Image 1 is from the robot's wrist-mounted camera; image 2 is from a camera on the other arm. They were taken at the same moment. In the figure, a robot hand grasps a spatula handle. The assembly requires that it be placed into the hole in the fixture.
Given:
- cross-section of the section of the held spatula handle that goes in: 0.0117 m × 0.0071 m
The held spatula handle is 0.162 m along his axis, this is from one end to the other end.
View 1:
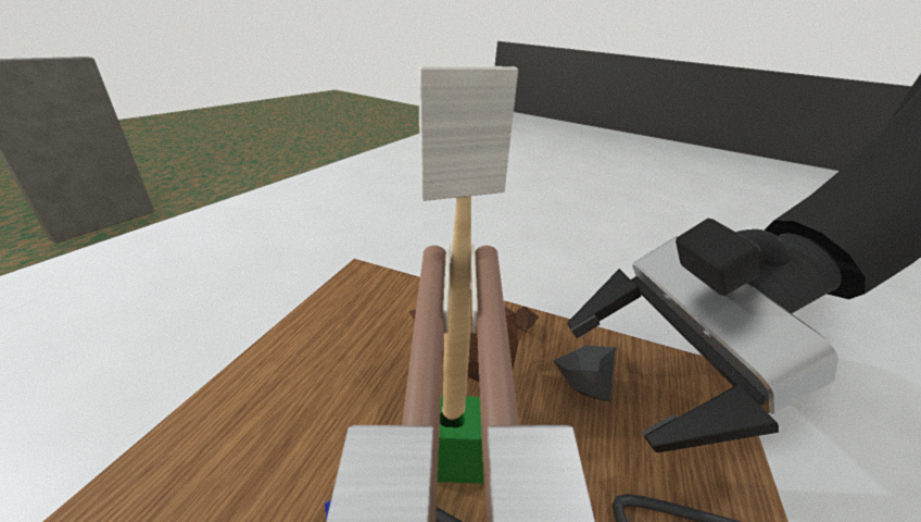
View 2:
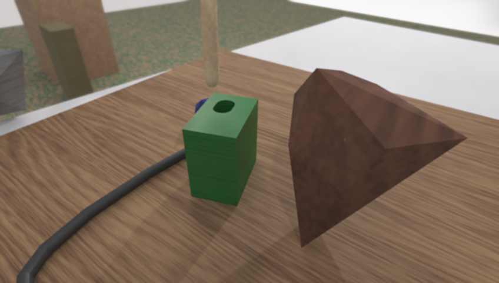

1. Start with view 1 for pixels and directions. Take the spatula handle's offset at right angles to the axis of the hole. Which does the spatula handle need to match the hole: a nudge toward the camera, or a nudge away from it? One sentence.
It needs a nudge away from the camera.
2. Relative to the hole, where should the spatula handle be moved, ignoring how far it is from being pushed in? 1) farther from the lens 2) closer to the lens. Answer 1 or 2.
1
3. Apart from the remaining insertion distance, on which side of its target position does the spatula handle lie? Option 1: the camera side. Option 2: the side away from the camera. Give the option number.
1
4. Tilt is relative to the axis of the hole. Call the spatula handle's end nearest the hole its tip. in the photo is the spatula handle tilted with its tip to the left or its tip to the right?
right
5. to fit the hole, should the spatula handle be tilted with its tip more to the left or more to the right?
left
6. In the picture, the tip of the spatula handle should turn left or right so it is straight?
left
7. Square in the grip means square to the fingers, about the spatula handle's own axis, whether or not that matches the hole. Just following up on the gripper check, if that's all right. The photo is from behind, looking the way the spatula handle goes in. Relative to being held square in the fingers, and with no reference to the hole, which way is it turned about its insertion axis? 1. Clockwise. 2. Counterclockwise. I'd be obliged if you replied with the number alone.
2
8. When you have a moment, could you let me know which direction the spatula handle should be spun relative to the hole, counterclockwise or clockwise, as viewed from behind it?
Clockwise
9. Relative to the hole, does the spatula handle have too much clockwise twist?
No.
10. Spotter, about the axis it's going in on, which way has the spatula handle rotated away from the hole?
Counterclockwise
